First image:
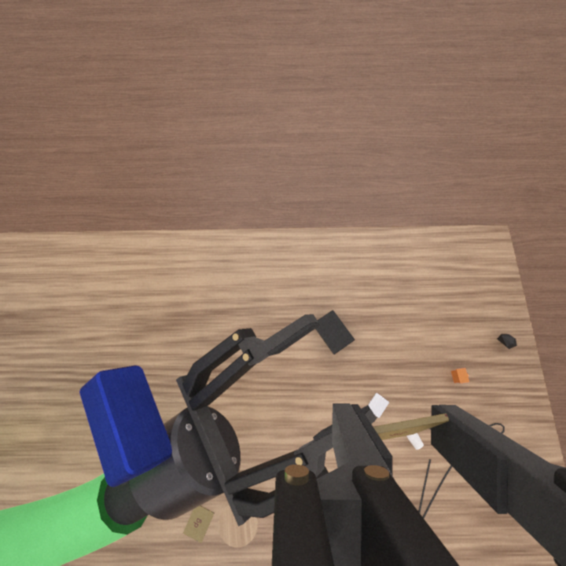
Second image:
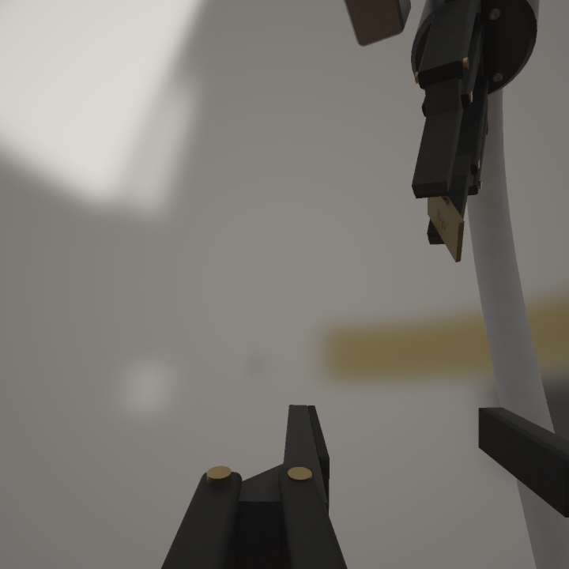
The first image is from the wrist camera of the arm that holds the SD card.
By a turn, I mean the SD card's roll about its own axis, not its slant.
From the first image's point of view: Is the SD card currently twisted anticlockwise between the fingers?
yes

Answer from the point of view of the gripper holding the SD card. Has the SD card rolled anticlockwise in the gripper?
yes
